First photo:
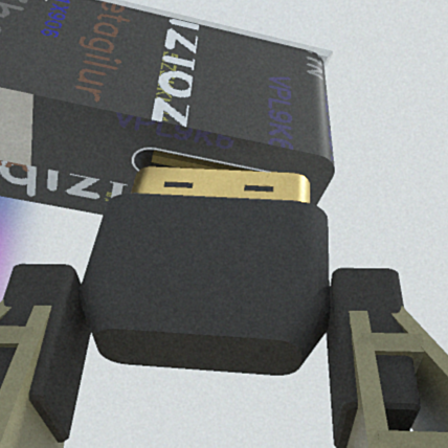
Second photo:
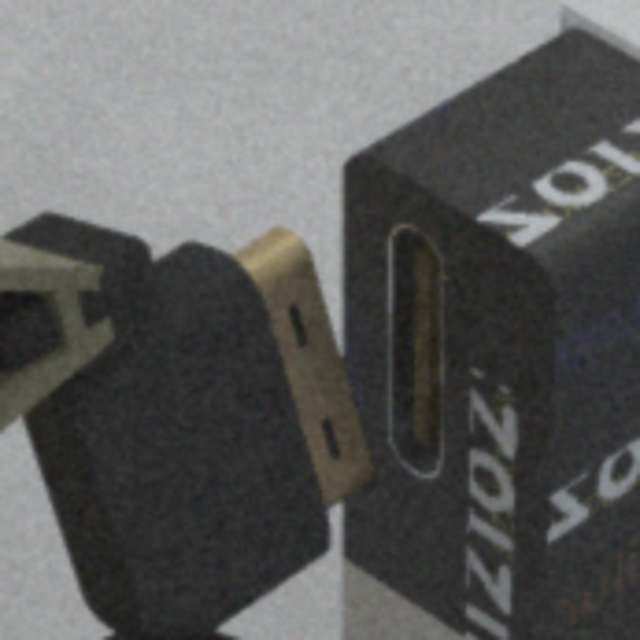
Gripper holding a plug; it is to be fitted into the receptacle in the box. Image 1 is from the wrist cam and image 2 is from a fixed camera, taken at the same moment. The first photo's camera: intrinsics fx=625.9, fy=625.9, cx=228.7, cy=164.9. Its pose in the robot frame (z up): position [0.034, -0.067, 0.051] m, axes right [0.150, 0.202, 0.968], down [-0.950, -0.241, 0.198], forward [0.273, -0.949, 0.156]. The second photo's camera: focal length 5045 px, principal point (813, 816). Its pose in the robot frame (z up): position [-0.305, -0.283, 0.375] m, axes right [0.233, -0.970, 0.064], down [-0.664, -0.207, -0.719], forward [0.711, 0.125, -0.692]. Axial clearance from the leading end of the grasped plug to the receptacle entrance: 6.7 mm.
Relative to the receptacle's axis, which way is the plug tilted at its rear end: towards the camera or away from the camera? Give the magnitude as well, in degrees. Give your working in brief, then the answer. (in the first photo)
If it were straight, the plug would be seen about 49° from end-on
It's seen about 47° from end-on
Its rear end leans 49 - 47 = 2° towards the camera, so its leading end points away from the camera
Final answer: towards, 2°

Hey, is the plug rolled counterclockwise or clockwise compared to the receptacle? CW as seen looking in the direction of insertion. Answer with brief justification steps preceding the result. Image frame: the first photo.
Across its leading end, its midline runs from (137, 178) to (308, 185)
Matched to the receptacle, that would run from (137, 160) to (303, 202)
So it's rolled about 17° counterclockwise
Final answer: counterclockwise

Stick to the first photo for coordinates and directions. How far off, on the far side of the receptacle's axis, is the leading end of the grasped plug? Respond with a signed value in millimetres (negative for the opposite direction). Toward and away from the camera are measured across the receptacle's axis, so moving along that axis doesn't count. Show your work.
The first photo: leading end at (221, 182), receptacle at (215, 174)
The second photo: leading end at (323, 355), receptacle at (416, 353)
Let g be the gap along the axis, d the offset away from the first photo's camera, and s the offset to the right in the first photo
s ≈ 1.2 mm
In the first photo it looks 1.1 mm out along the axis: 0.74 g + 0.67 d = 1.1
In the second photo it looks 7.7 mm out along the axis: 0.83 g - 0.44 d - 0.35 s = 7.7
Solving: g = 6.7 mm, d = -5.8 mm
Final answer: -5.8

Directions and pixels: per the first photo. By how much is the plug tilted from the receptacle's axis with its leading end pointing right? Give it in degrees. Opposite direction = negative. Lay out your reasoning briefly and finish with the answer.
Leading end at (221, 182)
30 mm back along its center line: (198, 345)
If it were straight, that would be at (211, 349)
The difference has a component of 13.3 px left
At about 7.51 px/mm, that's 13.3 / 7.51 = 1.8 mm
Its rear end leans asin(1.8 / 30) = 3° that way, so its leading end points right
Final answer: 3

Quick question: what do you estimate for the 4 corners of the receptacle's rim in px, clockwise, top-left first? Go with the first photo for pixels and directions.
(138, 145), (298, 178), (286, 201), (132, 170)

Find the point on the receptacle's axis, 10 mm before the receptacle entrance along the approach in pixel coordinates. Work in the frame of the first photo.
(212, 218)

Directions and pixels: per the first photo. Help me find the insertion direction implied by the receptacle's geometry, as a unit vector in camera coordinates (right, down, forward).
[0.04, -0.73, 0.68]

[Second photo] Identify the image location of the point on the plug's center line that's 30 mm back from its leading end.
(90, 508)

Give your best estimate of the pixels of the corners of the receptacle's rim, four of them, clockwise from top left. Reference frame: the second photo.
(392, 218), (443, 249), (439, 483), (390, 452)

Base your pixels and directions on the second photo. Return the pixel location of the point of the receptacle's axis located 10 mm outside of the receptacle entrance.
(342, 399)

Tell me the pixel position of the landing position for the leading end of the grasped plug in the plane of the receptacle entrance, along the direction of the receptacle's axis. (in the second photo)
(372, 325)

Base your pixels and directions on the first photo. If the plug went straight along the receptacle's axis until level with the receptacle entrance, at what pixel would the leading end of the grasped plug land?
(223, 153)

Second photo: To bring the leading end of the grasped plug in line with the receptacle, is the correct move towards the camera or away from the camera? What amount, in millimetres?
towards, 3.8 mm
